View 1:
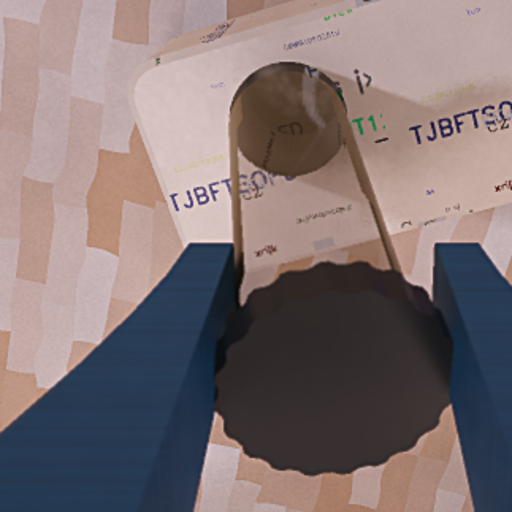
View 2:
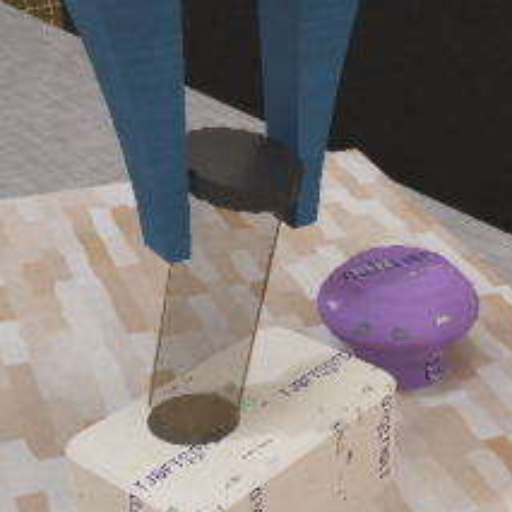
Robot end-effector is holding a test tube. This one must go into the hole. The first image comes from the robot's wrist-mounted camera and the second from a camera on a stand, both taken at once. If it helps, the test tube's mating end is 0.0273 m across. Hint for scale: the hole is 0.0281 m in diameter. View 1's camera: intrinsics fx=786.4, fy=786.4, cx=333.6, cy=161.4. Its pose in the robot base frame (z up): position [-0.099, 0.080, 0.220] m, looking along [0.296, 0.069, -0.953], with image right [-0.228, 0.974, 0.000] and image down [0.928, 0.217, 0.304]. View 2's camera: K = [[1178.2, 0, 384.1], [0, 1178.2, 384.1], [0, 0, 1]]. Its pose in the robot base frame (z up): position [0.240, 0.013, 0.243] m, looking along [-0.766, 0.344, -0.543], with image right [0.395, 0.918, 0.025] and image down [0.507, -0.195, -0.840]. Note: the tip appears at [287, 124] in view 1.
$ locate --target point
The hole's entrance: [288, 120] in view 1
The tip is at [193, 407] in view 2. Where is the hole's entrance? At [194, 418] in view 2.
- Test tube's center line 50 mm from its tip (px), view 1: [311, 247]
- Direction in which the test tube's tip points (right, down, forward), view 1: [-0.13, -0.47, 0.87]
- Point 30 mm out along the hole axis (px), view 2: [187, 333]
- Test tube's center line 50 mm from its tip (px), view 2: [219, 269]
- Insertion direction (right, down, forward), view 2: [-0.02, 0.84, 0.54]
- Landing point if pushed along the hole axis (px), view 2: [194, 418]
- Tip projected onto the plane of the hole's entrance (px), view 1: [288, 120]

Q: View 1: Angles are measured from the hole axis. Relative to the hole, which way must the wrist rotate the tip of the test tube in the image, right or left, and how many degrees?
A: Right, 10 degrees

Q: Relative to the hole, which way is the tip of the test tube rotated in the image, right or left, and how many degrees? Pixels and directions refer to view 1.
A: Left, 10 degrees

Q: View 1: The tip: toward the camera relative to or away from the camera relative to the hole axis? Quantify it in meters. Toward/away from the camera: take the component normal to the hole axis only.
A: 0.0000 m

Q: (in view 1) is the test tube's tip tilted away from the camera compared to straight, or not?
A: no

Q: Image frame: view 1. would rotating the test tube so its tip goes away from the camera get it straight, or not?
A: yes

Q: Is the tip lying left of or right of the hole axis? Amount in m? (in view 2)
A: 0.0000 m
